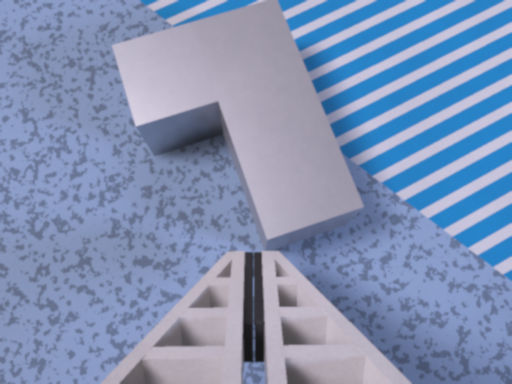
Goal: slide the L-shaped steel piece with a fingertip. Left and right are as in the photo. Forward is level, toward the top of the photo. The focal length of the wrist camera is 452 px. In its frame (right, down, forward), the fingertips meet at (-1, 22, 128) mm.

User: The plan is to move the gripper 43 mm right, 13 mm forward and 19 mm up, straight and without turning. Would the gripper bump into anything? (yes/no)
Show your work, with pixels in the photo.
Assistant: Path of the gripper's tip: (253, 269) to (425, 210)
Height above the table: 21 mm to 40 mm
Nothing is in the way.
Answer: no
